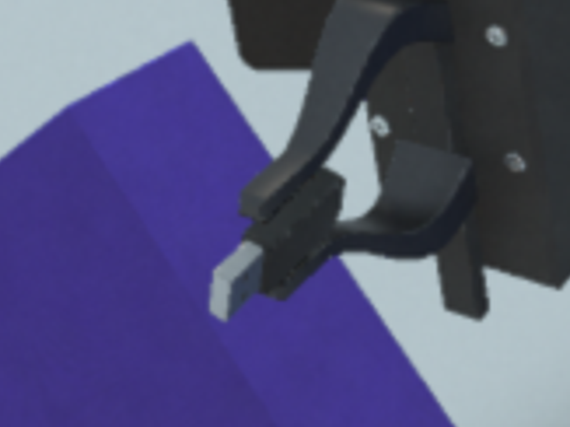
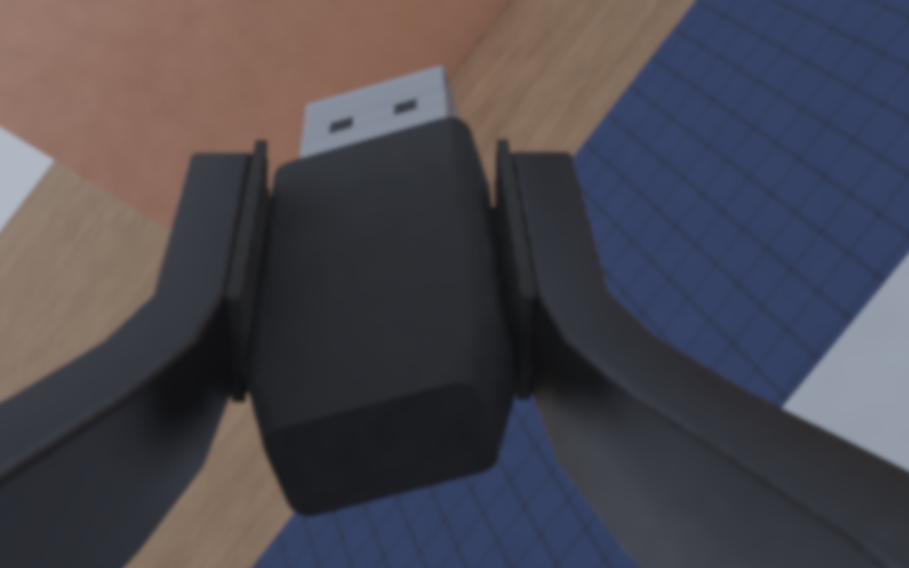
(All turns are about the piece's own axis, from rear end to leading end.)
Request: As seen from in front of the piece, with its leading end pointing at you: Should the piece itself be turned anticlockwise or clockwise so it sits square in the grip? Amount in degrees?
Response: 17.7° anticlockwise

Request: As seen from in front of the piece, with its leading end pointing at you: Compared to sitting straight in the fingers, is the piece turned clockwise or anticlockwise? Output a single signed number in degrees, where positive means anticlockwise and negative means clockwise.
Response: -17.7

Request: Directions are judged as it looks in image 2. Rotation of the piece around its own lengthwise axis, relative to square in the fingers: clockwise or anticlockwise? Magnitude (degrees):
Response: 17.7° anticlockwise

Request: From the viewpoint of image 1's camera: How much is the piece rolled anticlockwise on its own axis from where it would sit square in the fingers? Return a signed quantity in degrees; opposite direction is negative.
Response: -17.7
